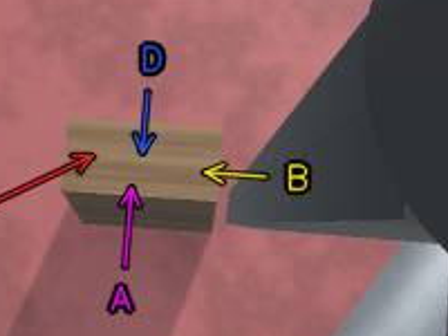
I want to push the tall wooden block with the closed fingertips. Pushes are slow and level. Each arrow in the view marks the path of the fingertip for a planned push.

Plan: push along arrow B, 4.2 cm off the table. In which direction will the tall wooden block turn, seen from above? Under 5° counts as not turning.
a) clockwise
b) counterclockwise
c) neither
c
